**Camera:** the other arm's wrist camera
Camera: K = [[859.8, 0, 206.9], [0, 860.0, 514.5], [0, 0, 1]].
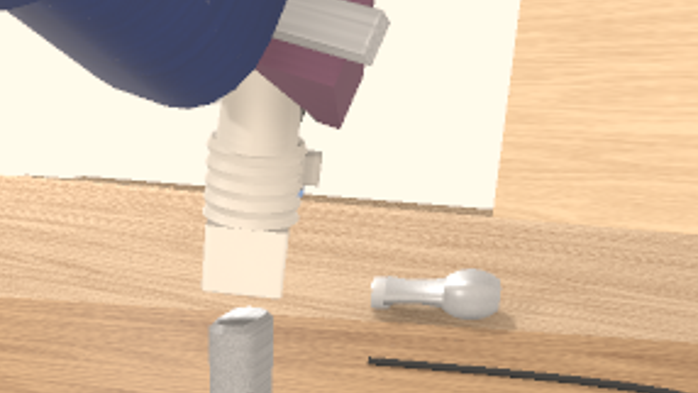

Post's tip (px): (241, 316)
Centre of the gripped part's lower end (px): (244, 276)
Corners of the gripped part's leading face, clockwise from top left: (212, 256), (284, 263), (281, 299), (200, 291)
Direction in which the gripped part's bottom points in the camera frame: [-0.07, 0.83, 0.55]
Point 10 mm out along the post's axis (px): (241, 282)

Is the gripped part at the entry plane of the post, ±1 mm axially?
No
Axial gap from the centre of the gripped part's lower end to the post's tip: 11.0 mm
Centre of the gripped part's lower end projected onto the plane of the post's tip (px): (244, 314)

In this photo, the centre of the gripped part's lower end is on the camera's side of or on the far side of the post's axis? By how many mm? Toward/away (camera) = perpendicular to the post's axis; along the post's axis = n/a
Can't tell exactly from this view: probably between 2.0 mm to the camera's side and 9.0 mm to the far side. A closer look or another angle would help.

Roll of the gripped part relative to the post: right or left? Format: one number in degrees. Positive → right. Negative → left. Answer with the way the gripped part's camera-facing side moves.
21

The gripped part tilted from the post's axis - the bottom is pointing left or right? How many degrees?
Left, 5°

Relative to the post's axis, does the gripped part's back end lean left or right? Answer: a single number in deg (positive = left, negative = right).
-5

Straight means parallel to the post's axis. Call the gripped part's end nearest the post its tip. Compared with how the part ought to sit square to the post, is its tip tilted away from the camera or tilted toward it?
Away from the camera

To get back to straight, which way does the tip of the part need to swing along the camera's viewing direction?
Toward the camera

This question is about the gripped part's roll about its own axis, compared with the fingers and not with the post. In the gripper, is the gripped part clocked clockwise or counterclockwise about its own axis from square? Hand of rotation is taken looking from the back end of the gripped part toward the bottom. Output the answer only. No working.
Counterclockwise
